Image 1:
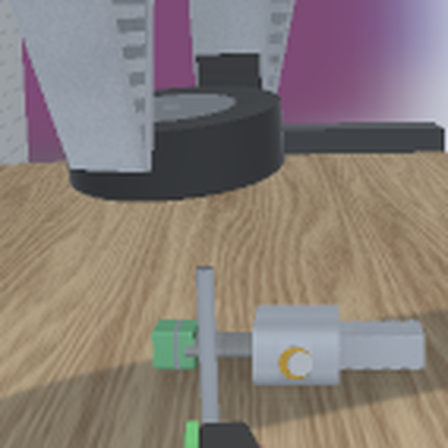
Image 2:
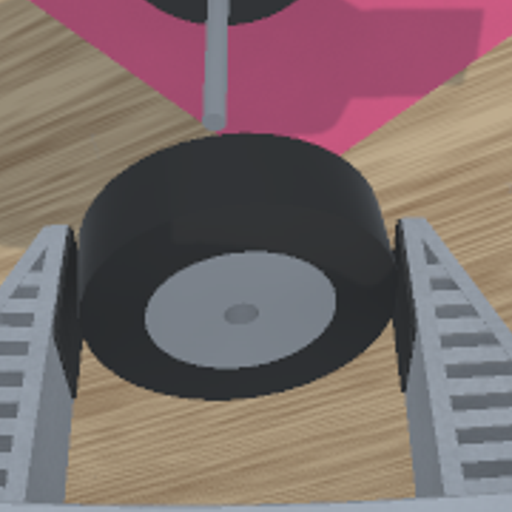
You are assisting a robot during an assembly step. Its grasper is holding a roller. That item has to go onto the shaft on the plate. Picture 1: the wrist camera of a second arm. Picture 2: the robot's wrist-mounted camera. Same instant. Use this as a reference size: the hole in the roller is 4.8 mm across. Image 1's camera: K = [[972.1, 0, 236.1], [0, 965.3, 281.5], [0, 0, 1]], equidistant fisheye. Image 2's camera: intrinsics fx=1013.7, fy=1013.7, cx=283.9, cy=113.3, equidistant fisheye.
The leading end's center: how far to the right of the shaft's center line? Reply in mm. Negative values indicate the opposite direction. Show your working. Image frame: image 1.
Leading end at (177, 170), shaft at (204, 268)
Gap along the axis ≈ 20.5 mm
Pushed straight on, it lands at (181, 269)
Its miss has a component of 23.1 px left
Scale that way ≈ 4.88 px/mm
Offset = 23.1 / 4.88 = 4.7 mm
Final answer: -4.7
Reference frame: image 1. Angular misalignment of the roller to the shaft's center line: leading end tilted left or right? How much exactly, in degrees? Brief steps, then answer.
Leading end at (177, 170)
10 mm back along its center line: (172, 122)
If it were straight, that would be at (175, 121)
The difference has a component of 3.1 px left
At about 5.06 px/mm, that's 3.1 / 5.06 = 0.6 mm
Its back end leans asin(0.6 / 10) = 3° that way, so its leading end points right
Final answer: 3° right
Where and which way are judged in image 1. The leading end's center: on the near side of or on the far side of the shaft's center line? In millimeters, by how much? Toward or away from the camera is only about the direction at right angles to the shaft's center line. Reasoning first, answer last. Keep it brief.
Image 1: leading end at (177, 170), shaft at (204, 268)
Image 2: leading end at (230, 240), shaft at (214, 122)
Let g be the gap along the axis, d the offset away from image 1's camera, and s the offset to the right in image 1
s ≈ -4.7 mm
In image 1 it looks 19.7 mm out along the axis: 0.97 g + 0.26 d = 19.7
In image 2 it looks 2.7 mm across the axis (right is positive): -0.83 d - 0.56 s = 2.7
Solving: g = 20.3 mm, d = -0.1 mm
Final answer: 0.1 mm to the near side
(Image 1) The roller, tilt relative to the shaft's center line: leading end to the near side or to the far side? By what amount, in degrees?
6° to the far side
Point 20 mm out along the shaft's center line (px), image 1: (201, 172)
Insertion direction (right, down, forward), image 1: [0.03, 0.96, 0.28]
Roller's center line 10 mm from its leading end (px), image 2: (238, 295)
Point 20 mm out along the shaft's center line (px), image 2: (211, 219)
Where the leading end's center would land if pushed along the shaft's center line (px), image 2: (231, 141)
